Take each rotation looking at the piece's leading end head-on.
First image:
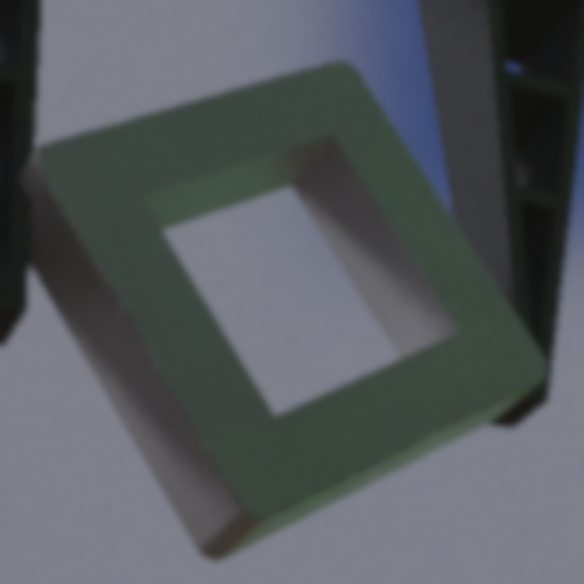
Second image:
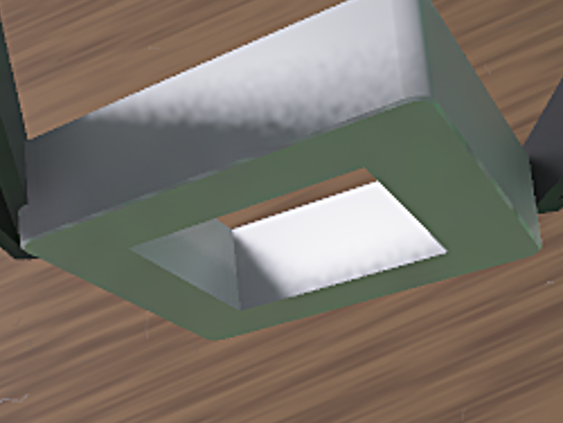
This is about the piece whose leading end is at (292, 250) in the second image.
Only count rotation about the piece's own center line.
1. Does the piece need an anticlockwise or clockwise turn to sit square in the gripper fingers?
Clockwise
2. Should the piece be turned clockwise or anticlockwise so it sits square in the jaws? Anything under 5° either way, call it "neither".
Clockwise
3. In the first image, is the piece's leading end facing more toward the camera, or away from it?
Toward
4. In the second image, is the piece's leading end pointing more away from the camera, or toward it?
Toward
